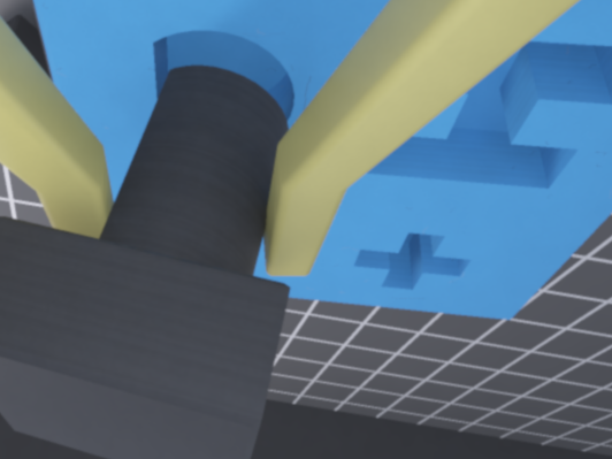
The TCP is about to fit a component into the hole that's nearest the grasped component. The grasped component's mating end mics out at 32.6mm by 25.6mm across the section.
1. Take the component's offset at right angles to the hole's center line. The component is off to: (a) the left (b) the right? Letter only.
b
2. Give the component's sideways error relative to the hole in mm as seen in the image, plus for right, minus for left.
+2.0 mm
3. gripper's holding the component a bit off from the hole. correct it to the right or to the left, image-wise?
to the left
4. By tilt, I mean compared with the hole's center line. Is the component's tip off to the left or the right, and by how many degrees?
The right, 9°
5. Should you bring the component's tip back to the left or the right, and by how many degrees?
The left, 9°
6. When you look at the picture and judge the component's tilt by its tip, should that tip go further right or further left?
The tip should go further left.
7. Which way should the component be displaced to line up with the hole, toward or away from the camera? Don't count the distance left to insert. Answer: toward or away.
toward
